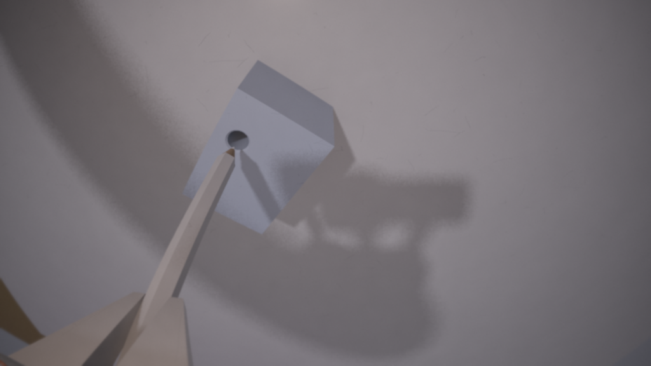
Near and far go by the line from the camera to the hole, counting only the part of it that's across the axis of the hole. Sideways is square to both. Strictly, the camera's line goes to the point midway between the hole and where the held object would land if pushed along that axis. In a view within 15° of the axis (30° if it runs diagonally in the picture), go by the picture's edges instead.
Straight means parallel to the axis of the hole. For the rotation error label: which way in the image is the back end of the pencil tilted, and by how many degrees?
Left, 2°
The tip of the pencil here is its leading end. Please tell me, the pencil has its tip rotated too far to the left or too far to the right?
Too far to the right.
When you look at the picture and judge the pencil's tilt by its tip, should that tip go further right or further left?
The tip should go further left.
